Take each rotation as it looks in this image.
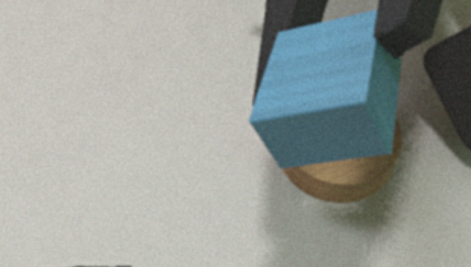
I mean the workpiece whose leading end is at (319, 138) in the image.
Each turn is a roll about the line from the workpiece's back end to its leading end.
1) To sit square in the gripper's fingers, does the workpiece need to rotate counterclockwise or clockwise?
counterclockwise
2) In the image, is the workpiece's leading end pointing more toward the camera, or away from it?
toward
